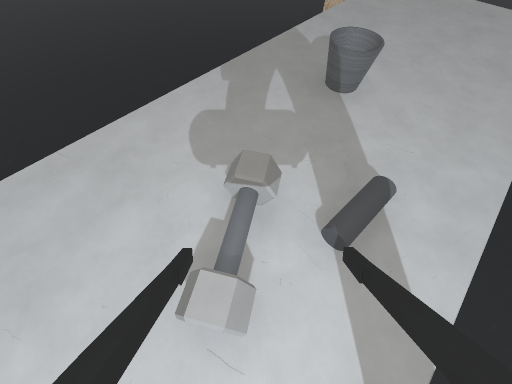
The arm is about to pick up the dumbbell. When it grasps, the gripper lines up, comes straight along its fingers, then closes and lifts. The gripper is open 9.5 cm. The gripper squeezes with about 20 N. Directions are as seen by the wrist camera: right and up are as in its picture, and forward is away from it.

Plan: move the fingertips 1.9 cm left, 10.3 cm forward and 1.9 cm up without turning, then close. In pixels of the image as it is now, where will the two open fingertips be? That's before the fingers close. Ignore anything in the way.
(201, 211) and (289, 210)

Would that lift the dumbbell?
No
